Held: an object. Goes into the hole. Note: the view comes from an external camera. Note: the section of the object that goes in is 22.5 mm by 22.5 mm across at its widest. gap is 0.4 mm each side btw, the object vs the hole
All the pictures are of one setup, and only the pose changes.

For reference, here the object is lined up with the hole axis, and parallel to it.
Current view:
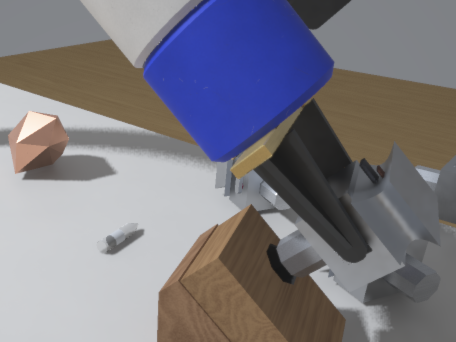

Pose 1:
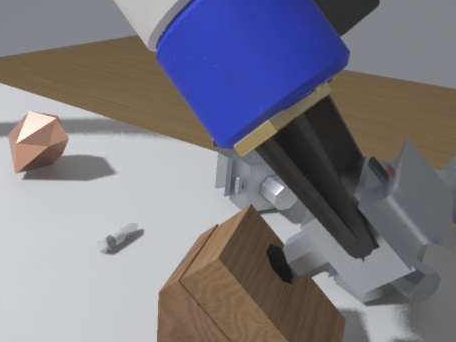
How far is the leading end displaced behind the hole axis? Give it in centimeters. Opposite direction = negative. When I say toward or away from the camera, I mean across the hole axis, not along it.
-0.7
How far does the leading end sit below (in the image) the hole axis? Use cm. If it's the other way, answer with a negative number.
+0.2
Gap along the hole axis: 1.3 cm
